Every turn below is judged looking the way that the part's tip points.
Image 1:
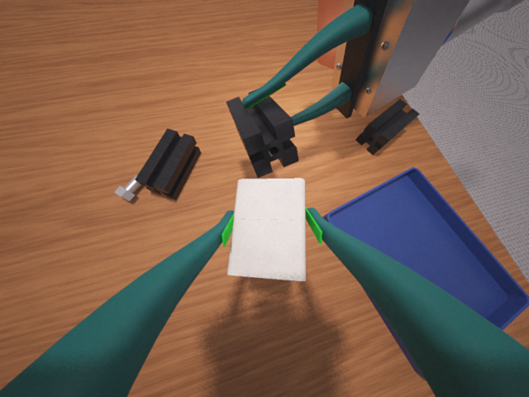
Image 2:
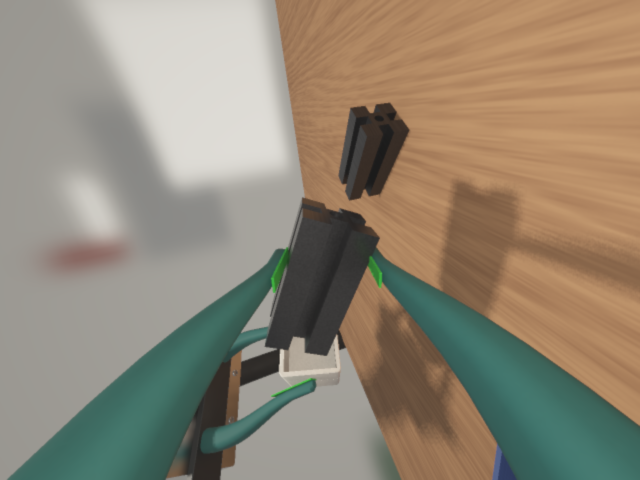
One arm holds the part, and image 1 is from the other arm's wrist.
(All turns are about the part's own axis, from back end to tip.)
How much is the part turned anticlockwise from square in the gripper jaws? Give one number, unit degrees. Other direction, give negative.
5
